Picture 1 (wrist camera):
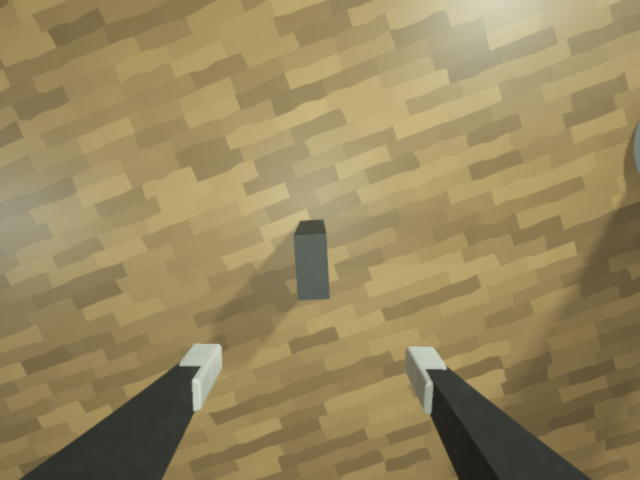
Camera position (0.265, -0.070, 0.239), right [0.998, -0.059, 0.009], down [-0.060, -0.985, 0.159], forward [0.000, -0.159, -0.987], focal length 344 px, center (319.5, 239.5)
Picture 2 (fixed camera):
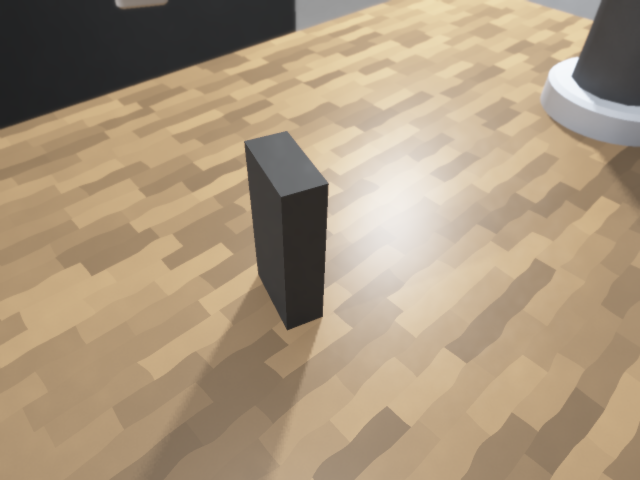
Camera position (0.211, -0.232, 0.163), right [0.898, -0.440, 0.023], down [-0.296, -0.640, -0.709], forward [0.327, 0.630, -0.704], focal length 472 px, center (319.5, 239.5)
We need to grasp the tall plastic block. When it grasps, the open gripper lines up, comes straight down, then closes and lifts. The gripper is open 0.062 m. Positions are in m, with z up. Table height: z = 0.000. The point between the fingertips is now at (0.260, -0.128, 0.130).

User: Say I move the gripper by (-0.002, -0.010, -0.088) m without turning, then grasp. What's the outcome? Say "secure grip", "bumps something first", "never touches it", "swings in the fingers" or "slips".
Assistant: never touches it

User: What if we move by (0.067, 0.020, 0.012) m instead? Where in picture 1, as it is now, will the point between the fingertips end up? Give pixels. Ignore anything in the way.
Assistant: (536, 301)

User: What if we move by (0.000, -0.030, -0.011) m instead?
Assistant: (318, 416)

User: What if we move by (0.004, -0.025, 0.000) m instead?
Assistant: (328, 424)

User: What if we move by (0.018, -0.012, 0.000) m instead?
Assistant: (368, 386)

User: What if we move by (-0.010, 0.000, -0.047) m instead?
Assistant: (293, 309)

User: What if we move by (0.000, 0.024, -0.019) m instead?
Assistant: (310, 274)

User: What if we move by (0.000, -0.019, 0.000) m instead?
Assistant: (317, 409)
